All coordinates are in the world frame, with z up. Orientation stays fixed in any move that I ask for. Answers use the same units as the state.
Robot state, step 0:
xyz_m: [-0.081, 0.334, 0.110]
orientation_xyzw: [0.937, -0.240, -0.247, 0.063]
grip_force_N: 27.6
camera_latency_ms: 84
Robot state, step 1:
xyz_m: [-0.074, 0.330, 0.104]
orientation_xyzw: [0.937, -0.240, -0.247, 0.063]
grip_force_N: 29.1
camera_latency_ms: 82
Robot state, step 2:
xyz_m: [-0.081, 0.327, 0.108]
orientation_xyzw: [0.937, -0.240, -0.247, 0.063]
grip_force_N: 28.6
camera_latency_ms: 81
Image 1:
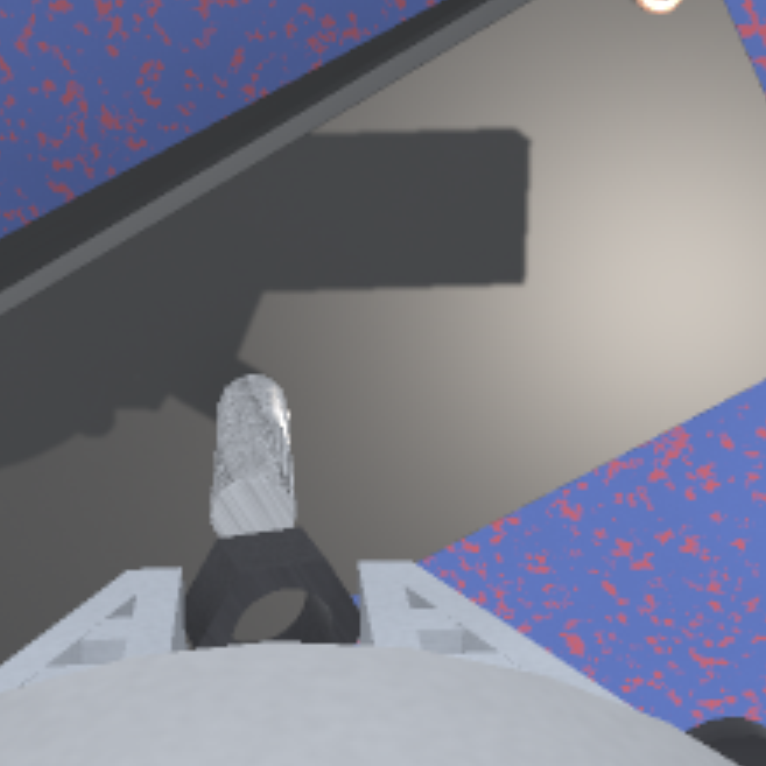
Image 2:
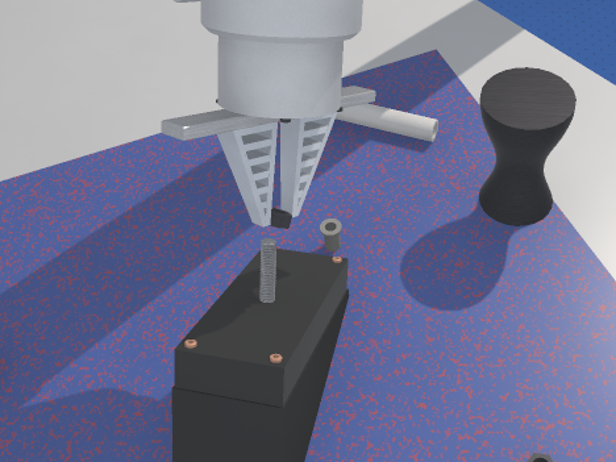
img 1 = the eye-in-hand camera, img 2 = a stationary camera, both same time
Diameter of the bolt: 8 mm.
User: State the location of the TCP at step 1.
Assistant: [-0.074, 0.330, 0.104]
